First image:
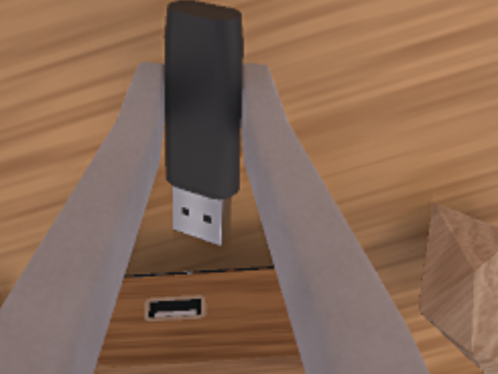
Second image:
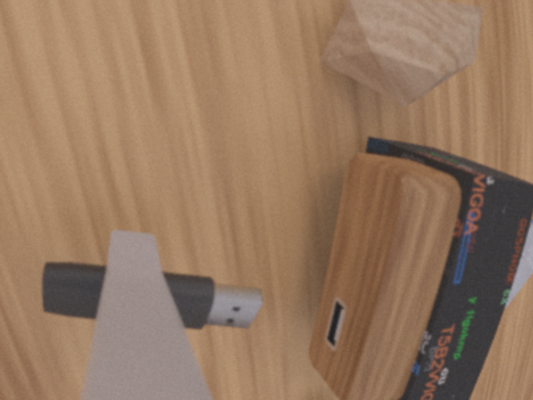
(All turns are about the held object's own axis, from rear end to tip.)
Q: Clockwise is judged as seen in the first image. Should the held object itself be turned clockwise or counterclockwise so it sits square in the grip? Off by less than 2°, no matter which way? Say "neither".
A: Counterclockwise

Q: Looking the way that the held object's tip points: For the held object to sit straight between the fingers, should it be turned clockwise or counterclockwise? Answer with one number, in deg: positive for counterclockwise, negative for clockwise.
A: 30

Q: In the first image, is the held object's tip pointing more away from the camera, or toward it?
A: Away
